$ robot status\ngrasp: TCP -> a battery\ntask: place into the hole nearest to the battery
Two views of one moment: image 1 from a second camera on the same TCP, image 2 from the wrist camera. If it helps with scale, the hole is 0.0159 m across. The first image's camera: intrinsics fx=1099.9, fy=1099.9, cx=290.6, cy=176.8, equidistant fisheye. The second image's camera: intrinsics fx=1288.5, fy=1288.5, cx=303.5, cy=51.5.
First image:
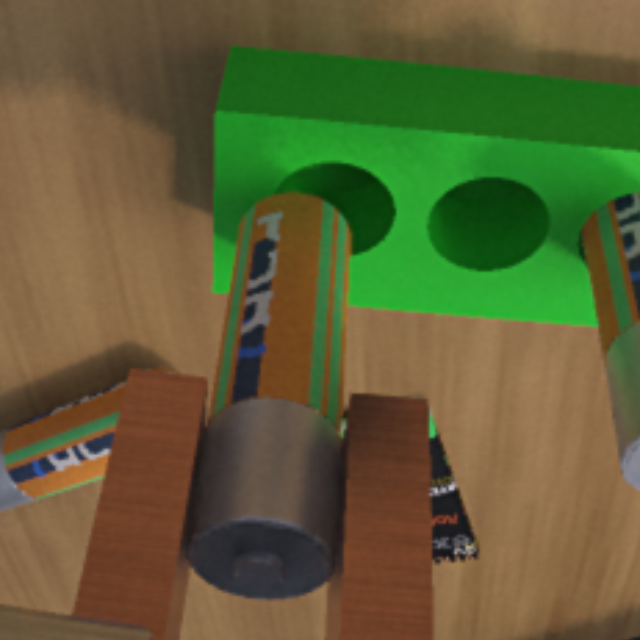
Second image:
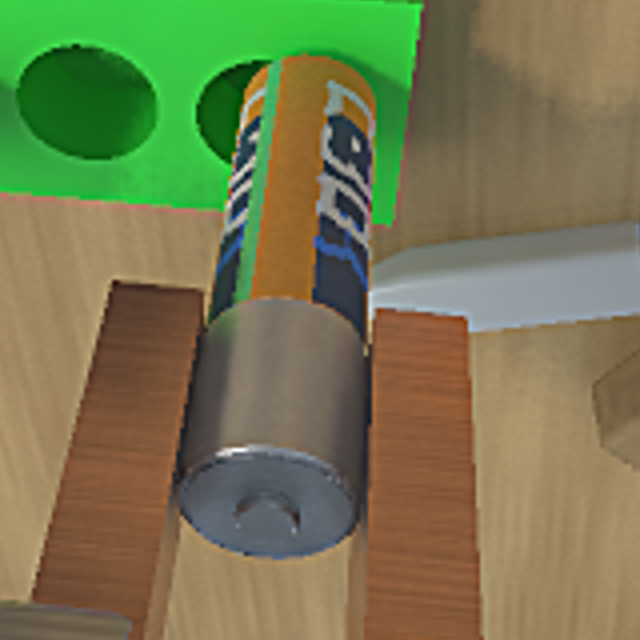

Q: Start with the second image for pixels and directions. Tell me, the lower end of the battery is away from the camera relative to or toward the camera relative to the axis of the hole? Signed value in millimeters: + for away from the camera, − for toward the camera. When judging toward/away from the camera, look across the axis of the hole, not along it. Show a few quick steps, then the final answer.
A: The second image: leading end at (309, 106), hole at (267, 119)
The first image: leading end at (294, 235), hole at (333, 211)
Let g be the gap along the axis, d the offset away from the second image's camera, and s the offset to the right in the second image
s ≈ 4.5 mm
In the second image it looks -2.1 mm out along the axis: 0.6 g + 0.8 d - 0.02 s = -2.1
In the first image it looks 3.5 mm out along the axis: 0.64 g - 0.77 d - 0.04 s = 3.5
Solving: g = 1.4 mm, d = -3.6 mm
Answer: -3.6

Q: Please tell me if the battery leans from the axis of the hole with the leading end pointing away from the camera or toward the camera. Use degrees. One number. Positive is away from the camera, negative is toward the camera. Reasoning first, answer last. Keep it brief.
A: If it were straight, the battery would be seen about 36° from end-on
It's seen about 39° from end-on
Its rear end leans 39 - 36 = 3° away from the camera, so its leading end points toward the camera
Answer: -3

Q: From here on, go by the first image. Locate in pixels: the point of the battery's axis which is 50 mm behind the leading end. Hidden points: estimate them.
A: (260, 563)

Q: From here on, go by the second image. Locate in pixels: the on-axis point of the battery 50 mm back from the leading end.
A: (268, 509)

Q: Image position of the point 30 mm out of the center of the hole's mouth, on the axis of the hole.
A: (240, 316)

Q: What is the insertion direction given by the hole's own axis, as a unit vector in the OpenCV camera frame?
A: [0.06, -0.56, 0.83]

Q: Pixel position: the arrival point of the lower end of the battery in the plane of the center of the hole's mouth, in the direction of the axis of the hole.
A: (310, 98)

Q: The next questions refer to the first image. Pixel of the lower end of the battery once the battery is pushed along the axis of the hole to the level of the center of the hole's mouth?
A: (295, 228)

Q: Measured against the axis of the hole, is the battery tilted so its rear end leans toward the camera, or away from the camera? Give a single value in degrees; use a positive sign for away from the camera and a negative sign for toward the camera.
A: -2

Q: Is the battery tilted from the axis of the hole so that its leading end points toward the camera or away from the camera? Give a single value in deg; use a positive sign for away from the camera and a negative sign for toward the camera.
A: +2
